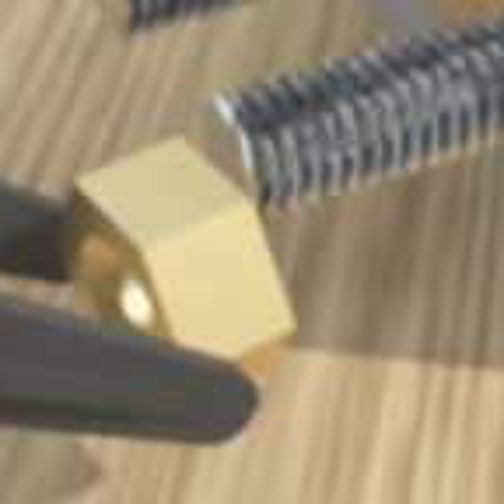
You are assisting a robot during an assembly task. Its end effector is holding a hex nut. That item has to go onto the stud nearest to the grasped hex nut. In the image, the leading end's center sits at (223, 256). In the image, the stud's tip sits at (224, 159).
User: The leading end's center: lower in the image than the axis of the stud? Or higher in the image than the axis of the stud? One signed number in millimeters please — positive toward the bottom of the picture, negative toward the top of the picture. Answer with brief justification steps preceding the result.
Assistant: Leading end at (223, 256), stud at (224, 159)
Gap along the axis ≈ 4.2 mm
Pushed straight on, it lands at (251, 247)
Its miss has a component of 91.7 px toward the bottom of the picture
Scale that way ≈ 6.99 px/mm
Offset = 91.7 / 6.99 = 13.1 mm
So: +13.1
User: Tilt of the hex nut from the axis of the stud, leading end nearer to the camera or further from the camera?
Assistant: Further
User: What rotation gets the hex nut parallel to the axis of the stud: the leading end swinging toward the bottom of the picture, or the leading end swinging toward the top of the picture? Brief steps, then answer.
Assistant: Leading end at (223, 256)
10 mm back along its center line: (163, 284)
If it were straight, that would be at (157, 276)
The difference has a component of 8.9 px toward the bottom of the picture
At about 7.15 px/mm, that's 8.9 / 7.15 = 1.2 mm
Its rear end leans asin(1.2 / 10) = 7° that way, so its leading end points toward the top of the picture
So: Down
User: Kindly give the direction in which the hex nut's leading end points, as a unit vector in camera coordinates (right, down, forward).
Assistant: [0.80, -0.36, 0.47]
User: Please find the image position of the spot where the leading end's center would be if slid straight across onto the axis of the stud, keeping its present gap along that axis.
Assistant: (197, 167)
